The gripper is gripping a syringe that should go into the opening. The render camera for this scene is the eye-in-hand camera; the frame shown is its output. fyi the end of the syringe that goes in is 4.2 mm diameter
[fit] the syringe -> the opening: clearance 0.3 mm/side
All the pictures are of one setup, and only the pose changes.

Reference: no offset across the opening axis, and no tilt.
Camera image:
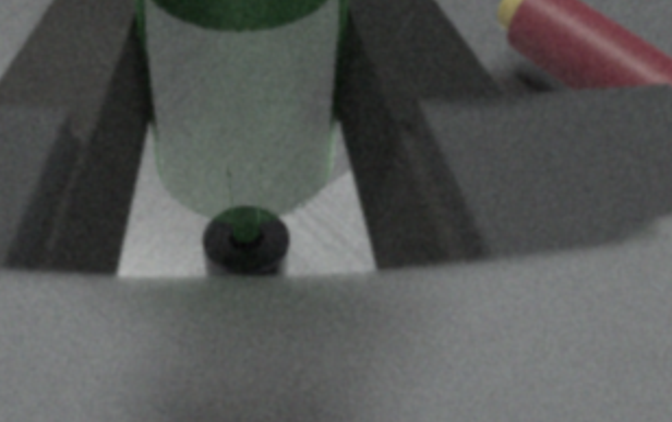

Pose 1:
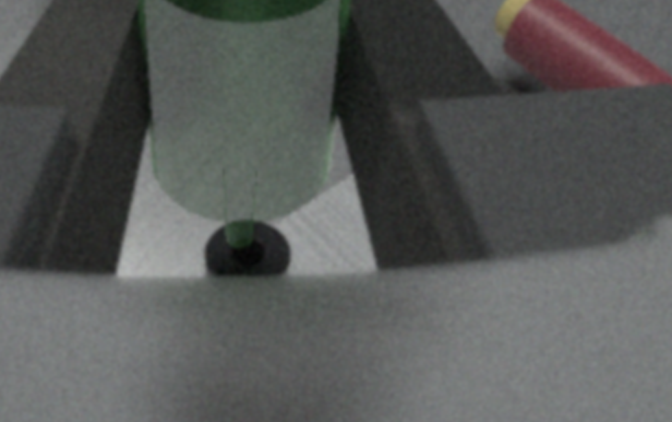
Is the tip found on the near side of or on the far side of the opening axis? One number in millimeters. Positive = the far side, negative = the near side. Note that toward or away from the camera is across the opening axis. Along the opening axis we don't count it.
-0.1
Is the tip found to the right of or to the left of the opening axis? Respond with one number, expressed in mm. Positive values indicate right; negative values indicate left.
-1.2
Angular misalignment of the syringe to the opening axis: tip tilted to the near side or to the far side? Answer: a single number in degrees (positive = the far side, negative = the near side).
-4
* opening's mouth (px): (247, 252)

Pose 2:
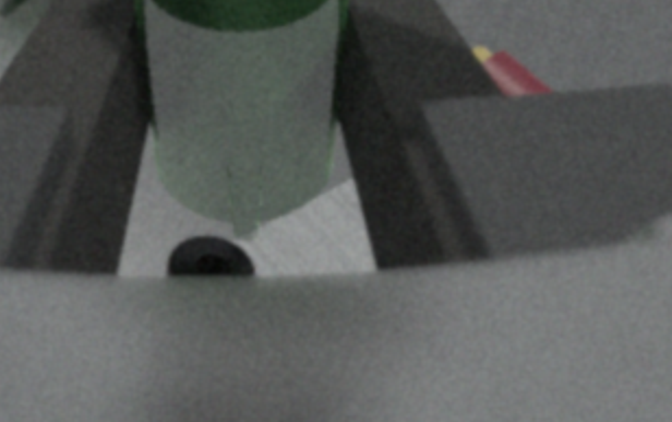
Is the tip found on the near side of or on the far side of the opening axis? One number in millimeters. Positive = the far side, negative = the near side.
+5.3
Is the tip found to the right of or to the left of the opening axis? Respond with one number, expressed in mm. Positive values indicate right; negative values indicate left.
+2.8
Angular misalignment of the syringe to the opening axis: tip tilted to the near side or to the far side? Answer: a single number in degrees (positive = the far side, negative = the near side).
+4
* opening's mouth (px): (212, 268)

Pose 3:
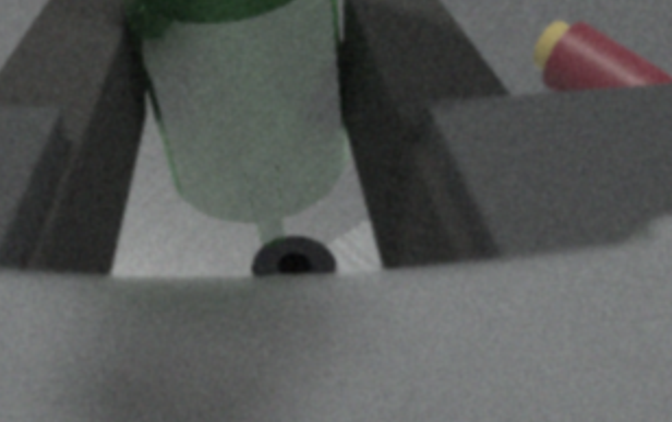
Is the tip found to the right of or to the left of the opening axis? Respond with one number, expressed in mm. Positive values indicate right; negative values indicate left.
-3.1
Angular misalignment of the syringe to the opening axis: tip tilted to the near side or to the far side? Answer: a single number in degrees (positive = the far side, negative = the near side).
+1
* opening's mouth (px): (294, 265)

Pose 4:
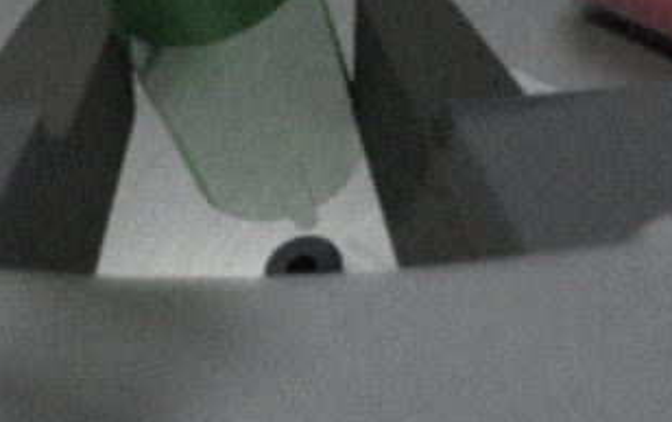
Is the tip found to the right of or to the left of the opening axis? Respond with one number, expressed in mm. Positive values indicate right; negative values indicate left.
+3.7
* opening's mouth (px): (301, 267)
